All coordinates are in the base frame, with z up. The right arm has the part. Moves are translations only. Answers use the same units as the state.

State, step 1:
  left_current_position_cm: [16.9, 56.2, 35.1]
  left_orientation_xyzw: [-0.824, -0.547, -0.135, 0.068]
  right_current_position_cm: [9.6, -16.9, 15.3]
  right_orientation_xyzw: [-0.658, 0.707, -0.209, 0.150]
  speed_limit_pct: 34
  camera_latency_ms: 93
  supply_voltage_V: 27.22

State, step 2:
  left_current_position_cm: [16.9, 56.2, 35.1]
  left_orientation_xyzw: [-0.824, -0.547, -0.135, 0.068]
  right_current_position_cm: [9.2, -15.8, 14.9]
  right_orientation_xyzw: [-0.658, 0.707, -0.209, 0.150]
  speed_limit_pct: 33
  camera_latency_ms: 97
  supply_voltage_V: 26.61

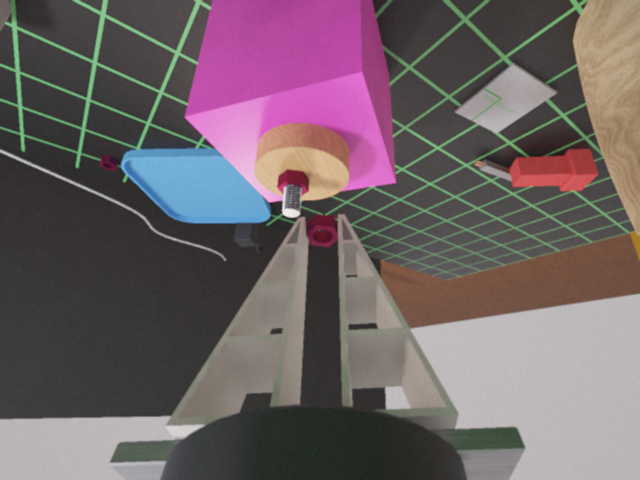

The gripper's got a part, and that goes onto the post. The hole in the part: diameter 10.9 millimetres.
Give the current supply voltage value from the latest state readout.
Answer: 26.61 V
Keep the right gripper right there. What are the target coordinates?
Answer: [9.2, -15.8, 14.9]
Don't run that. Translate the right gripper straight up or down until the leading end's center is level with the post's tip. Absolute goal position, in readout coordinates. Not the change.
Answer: [9.2, -15.8, 14.1]
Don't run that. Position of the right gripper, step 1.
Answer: [9.6, -16.9, 15.3]
